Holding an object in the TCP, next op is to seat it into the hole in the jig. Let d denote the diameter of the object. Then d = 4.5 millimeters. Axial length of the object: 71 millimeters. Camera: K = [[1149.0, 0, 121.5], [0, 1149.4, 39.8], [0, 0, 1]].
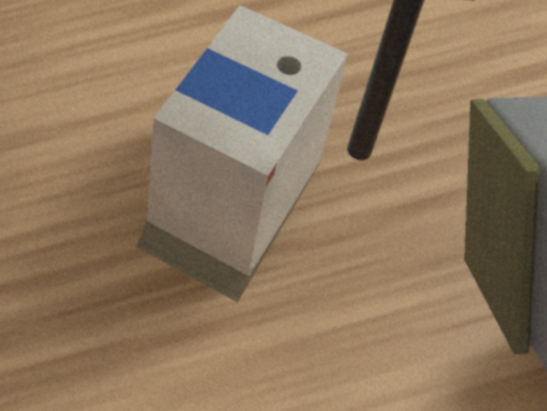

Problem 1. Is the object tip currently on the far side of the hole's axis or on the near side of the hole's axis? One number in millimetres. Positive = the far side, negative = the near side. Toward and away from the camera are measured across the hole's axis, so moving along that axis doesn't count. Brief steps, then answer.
Tip at [359, 150], hole at [289, 65]
Gap along the axis ≈ 2.0 mm
Pushed straight in, it lands at [357, 156]
Its miss has a component of 72.3 px to the near side
Scale that way ≈ 4.15 px/mm
Offset = 72.3 / 4.15 = 17.4 mm
Final answer: -17.4
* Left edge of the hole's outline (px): [276, 62]
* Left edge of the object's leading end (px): [347, 146]
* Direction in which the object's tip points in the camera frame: [-0.04, 0.65, 0.75]
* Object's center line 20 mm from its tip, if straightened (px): [379, 80]
